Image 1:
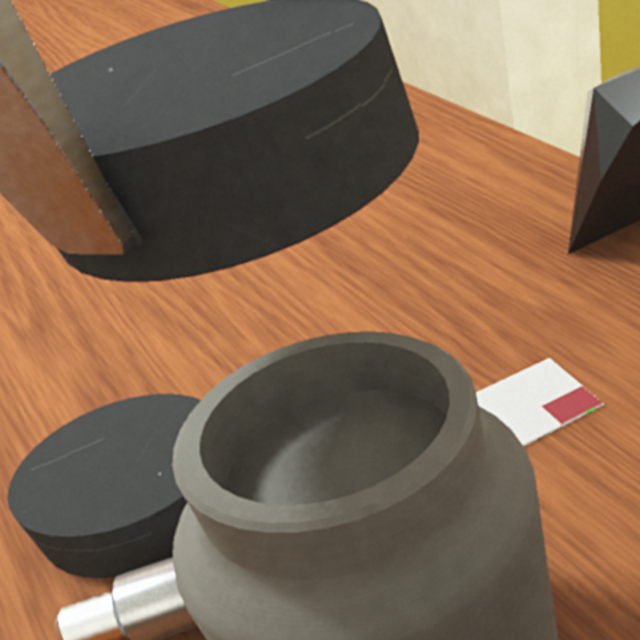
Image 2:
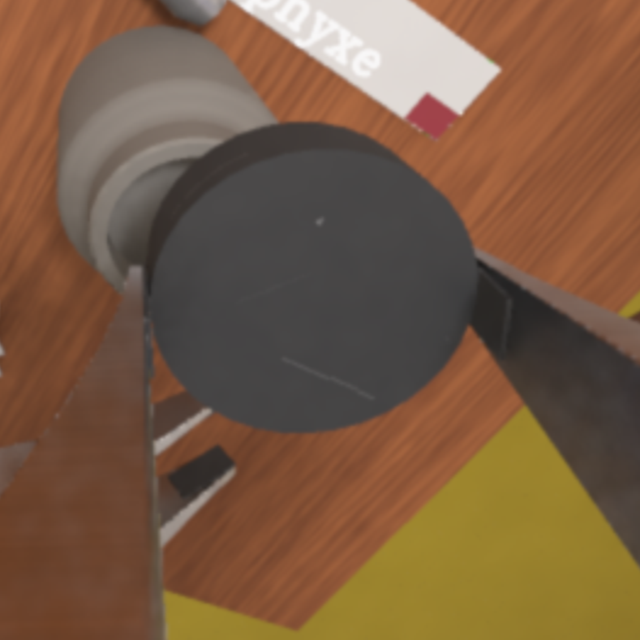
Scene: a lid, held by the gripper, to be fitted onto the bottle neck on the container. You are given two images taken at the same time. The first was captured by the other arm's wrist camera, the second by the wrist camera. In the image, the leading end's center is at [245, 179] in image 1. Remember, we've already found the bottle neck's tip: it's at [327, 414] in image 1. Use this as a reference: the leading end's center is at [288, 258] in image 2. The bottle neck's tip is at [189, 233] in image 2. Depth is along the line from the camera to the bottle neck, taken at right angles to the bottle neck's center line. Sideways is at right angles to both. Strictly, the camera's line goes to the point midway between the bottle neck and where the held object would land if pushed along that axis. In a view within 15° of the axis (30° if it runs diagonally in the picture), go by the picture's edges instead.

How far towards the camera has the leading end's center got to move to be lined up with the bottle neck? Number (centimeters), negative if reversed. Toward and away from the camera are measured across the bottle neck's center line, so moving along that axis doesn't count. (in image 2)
-0.65

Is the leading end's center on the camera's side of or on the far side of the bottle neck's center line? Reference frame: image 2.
camera's side

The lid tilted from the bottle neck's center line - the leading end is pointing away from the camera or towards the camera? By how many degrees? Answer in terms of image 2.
away, 7 degrees

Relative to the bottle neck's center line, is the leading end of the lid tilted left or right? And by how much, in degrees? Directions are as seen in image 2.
right, 1 degree

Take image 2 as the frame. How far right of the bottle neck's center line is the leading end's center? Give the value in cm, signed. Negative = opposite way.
1.68

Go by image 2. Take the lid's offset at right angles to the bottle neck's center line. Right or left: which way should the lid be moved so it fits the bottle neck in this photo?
left
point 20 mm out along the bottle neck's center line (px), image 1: [289, 310]
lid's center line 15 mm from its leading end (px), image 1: [194, 77]
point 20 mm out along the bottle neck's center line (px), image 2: [204, 280]
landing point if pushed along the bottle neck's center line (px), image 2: [247, 183]
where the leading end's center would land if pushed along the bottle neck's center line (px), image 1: [308, 354]

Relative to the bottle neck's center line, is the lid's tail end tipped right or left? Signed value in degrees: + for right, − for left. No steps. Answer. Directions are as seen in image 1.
-7

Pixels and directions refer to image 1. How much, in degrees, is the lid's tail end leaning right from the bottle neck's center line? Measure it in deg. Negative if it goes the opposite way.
-7
